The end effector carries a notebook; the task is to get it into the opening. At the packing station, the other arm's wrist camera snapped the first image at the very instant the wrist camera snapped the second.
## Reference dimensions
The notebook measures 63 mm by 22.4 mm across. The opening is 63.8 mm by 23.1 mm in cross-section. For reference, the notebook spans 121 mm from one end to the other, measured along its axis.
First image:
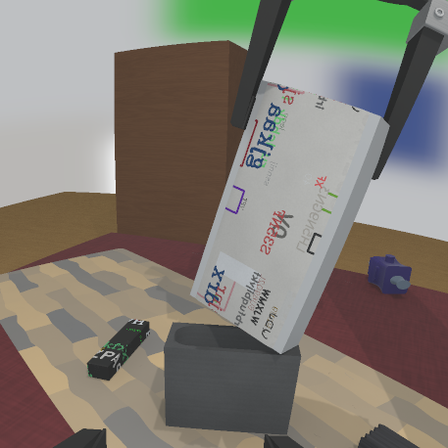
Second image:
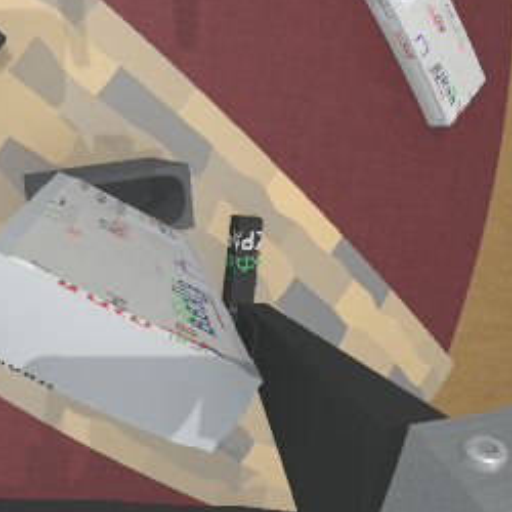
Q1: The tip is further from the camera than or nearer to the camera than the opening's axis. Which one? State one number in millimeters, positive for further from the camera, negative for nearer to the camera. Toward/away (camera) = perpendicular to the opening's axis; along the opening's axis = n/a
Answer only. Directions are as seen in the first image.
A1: 6.6
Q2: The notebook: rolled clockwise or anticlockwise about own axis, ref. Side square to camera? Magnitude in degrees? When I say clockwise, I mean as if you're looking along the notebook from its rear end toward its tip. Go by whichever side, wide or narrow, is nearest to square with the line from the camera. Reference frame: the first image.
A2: Clockwise, 25°
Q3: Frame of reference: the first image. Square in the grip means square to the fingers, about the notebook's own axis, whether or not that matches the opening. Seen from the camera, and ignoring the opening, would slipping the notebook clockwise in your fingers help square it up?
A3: No
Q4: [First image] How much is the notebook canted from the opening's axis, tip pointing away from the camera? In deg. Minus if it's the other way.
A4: 0
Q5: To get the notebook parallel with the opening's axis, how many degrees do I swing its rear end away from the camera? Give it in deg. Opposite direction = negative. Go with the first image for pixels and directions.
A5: 0
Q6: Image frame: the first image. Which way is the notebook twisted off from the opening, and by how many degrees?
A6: Clockwise, 34°
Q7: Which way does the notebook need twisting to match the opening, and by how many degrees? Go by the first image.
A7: Counterclockwise, 34°
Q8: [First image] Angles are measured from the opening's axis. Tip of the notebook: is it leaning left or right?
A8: Left.
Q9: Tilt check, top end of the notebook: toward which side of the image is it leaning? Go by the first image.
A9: Right
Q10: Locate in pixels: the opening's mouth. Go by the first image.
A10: (233, 338)
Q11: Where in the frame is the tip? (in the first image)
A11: (242, 318)
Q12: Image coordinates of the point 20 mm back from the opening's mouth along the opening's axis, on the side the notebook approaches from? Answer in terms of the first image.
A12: (235, 303)
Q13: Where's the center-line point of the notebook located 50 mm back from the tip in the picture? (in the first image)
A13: (275, 233)
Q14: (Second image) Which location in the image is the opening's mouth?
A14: (117, 207)
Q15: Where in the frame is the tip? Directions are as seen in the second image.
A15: (115, 227)
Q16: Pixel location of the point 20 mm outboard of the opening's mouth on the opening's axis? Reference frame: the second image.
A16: (131, 215)
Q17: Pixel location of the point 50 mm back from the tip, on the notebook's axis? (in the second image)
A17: (113, 261)
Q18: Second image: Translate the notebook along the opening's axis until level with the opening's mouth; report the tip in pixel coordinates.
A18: (110, 224)
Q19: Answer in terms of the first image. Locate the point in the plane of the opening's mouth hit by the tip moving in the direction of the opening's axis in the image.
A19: (241, 333)
